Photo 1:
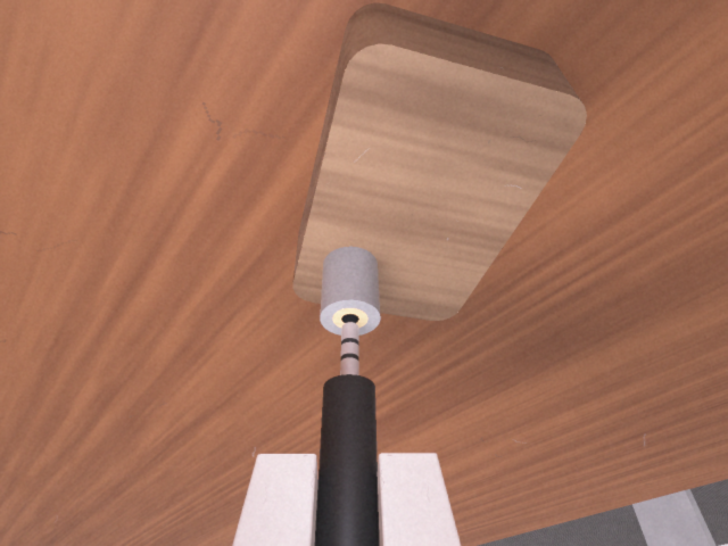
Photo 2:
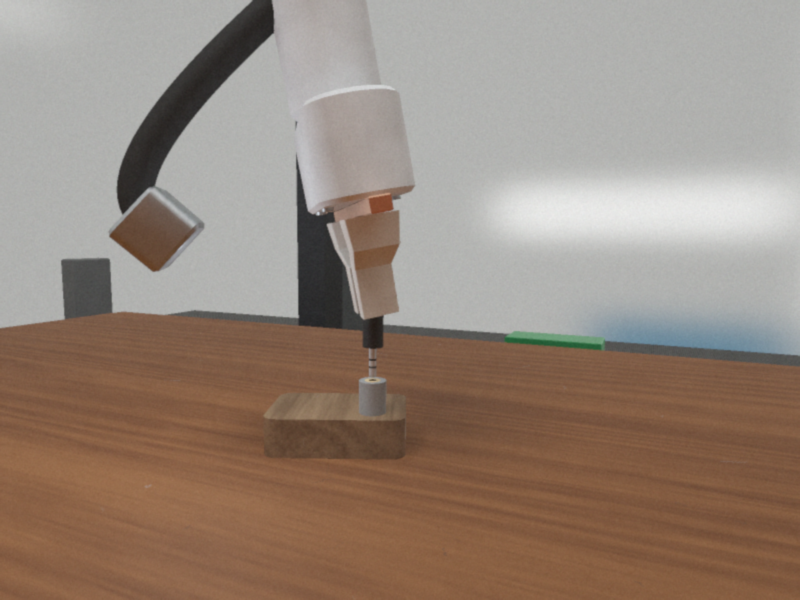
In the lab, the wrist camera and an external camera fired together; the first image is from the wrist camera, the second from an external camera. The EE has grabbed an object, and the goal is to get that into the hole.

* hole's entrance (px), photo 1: [350, 318]
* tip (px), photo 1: [350, 325]
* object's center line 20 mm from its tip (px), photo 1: [348, 418]
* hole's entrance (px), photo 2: [372, 380]
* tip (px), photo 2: [372, 376]
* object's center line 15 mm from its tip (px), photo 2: [372, 344]
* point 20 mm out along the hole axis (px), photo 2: [372, 337]
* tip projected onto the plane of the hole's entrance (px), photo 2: [372, 380]
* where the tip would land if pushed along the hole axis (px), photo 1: [350, 318]
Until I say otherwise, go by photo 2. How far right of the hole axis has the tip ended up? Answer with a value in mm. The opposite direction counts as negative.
0.0
